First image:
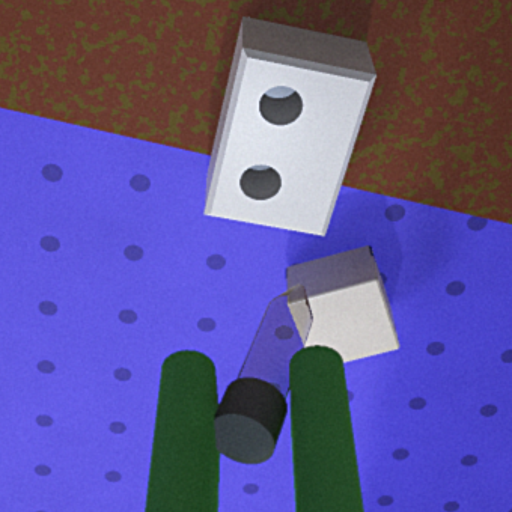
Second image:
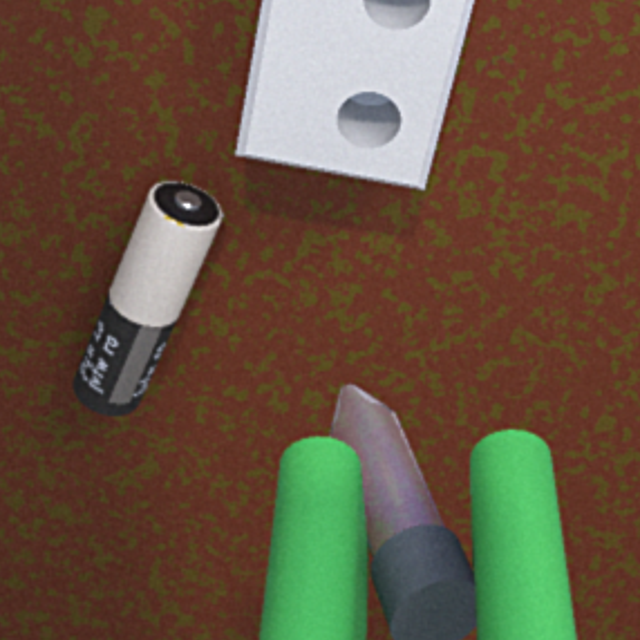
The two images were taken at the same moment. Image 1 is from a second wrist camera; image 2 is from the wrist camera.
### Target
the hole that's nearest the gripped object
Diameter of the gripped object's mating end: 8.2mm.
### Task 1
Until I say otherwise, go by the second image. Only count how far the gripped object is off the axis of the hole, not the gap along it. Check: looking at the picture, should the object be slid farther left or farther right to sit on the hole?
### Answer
Farther right

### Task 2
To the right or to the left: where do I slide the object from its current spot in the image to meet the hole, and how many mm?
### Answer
To the right, 0.9 mm

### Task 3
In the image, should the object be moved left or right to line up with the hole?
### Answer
Right

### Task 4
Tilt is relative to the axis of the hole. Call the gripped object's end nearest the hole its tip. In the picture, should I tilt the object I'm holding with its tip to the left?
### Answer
No

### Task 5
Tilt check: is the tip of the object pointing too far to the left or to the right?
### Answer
left

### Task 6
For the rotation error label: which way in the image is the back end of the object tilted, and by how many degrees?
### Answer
Right, 17°

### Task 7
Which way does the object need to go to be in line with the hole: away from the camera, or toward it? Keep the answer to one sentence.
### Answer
It needs to go away from the camera.

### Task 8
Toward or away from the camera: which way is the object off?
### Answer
Toward the camera
